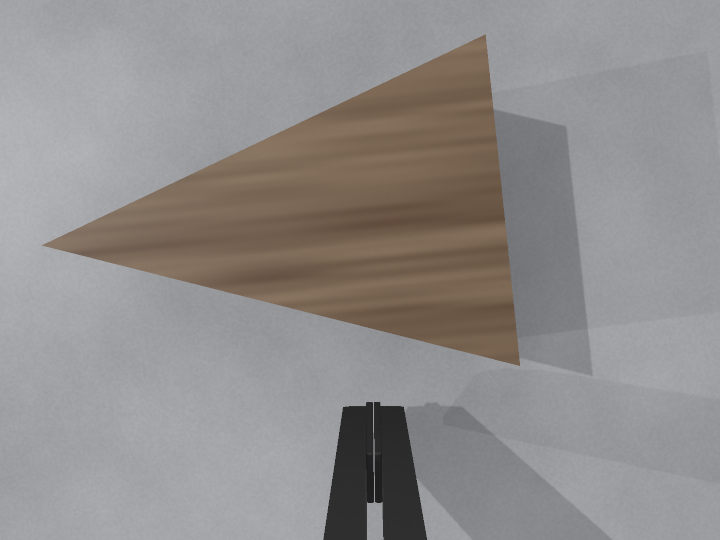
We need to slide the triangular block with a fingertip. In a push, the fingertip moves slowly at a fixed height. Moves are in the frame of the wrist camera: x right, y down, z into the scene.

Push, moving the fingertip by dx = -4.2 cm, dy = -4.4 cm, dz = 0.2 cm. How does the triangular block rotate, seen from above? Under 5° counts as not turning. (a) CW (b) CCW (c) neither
a

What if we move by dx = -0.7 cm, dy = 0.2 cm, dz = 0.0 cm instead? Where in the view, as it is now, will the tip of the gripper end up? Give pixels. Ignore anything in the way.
(343, 434)

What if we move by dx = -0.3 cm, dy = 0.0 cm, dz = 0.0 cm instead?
(359, 427)

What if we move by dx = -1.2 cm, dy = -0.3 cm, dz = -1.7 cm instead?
(309, 435)

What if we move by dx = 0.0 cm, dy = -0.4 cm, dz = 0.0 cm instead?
(373, 408)

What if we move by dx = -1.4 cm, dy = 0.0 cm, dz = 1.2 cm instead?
(312, 410)
